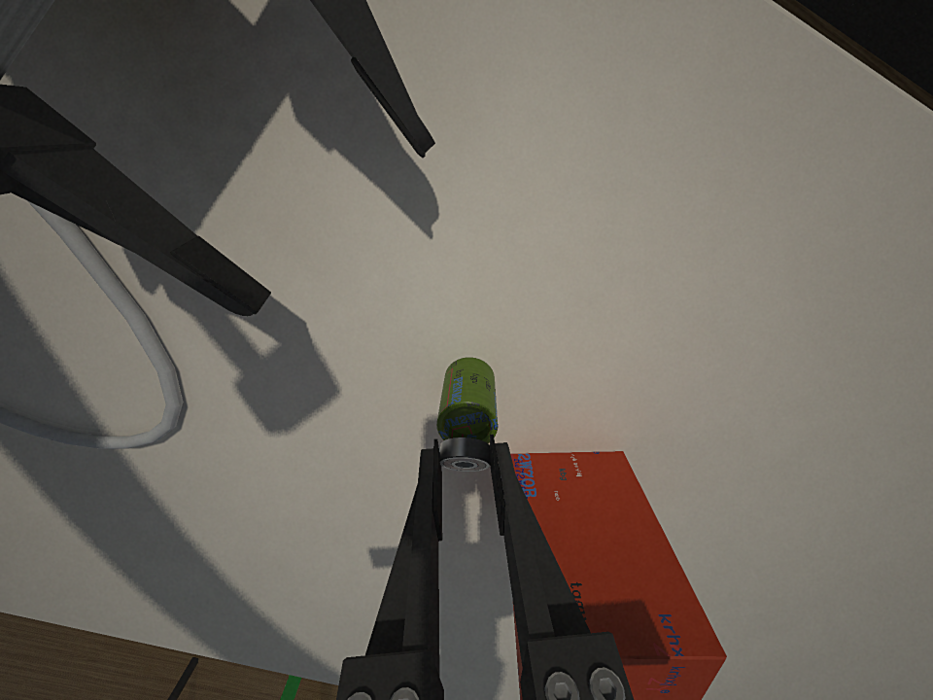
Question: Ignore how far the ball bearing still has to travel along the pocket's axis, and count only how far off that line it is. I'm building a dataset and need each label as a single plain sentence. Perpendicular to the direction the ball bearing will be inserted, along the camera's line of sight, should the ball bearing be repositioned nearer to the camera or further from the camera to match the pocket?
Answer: It should be repositioned further from the camera.

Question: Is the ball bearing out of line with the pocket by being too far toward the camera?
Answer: Yes

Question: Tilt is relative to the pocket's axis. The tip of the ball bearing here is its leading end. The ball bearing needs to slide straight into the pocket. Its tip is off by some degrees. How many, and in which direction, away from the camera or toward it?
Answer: 29 degrees, toward the camera.
